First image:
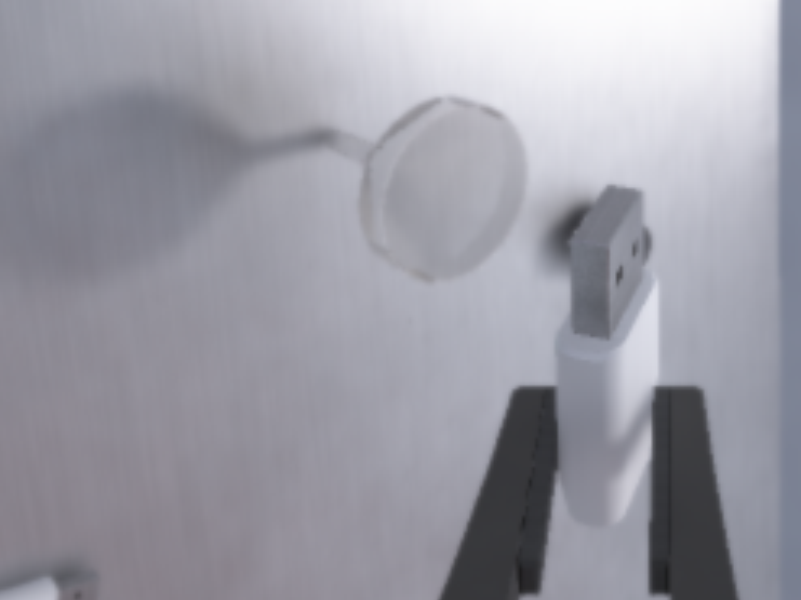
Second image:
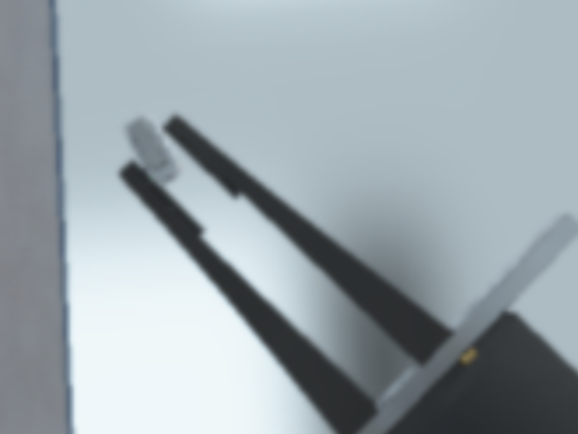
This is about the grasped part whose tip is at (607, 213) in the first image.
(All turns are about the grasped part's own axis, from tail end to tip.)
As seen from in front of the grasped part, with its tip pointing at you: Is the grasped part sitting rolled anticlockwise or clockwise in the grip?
clockwise
